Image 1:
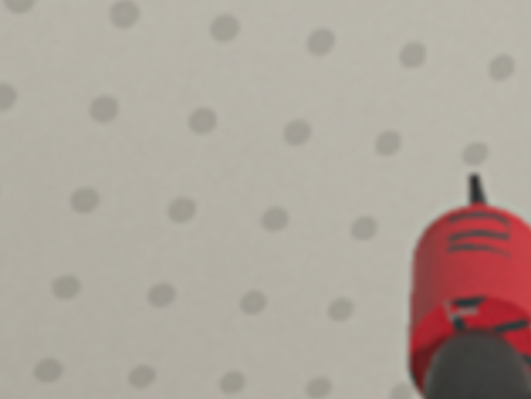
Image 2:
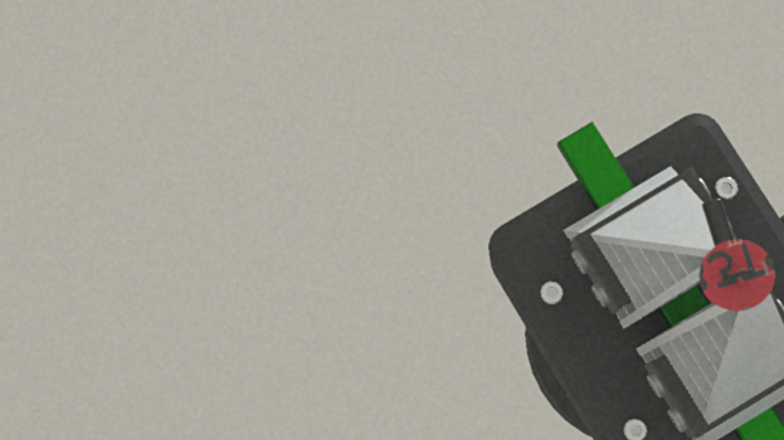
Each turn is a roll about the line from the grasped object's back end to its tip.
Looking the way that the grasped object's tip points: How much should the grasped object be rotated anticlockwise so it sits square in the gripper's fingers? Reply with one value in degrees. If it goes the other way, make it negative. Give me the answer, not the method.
-15.0

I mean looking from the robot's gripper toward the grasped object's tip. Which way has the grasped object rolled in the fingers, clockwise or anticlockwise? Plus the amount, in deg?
Anticlockwise, 15.0 degrees

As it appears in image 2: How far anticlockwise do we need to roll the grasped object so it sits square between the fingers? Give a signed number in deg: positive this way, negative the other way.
+15.0

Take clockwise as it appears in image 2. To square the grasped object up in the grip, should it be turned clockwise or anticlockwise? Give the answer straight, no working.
Anticlockwise
